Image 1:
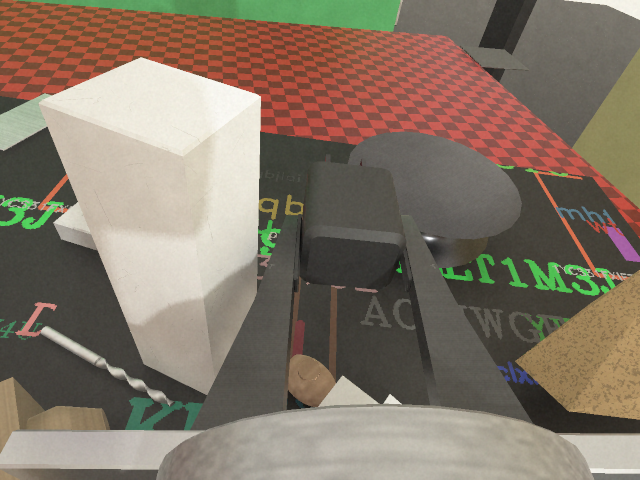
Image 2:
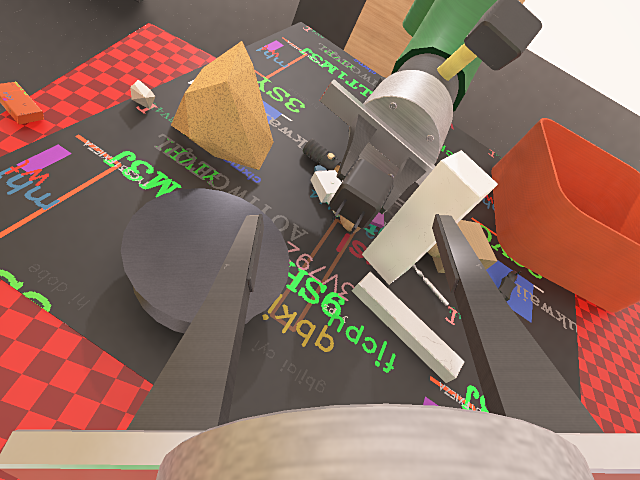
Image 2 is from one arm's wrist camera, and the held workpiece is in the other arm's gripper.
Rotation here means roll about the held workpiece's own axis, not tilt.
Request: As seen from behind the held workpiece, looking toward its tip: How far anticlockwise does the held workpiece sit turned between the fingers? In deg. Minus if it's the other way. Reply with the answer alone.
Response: -8
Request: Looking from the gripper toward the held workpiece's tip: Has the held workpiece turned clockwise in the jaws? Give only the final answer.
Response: Yes
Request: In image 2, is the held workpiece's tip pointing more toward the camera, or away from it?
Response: Toward
